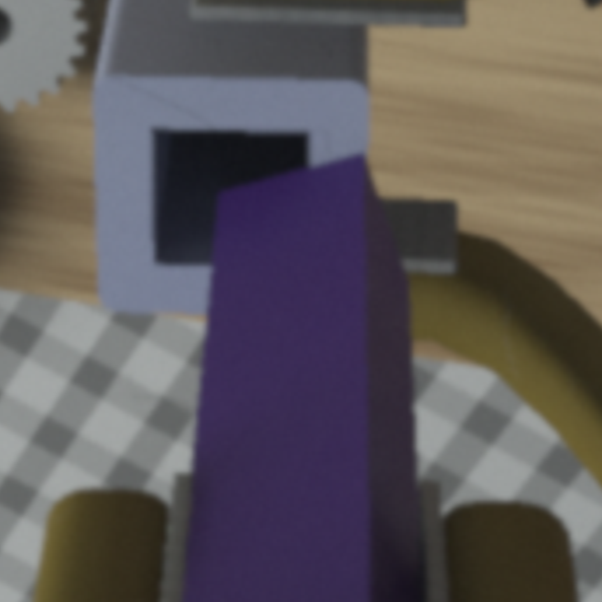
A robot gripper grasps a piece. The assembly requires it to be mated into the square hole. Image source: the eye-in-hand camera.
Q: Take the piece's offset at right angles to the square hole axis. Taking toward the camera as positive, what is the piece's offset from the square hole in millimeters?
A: -2 mm
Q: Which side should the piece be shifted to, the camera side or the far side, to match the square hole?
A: The camera side, 2 mm.
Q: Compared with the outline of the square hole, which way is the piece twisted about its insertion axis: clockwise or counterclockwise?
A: It's twisted counterclockwise.
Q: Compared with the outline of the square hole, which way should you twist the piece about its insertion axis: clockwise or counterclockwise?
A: Twist it clockwise.
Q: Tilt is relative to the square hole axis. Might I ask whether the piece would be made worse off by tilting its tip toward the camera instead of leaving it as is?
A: No
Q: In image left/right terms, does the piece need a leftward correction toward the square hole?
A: Yes
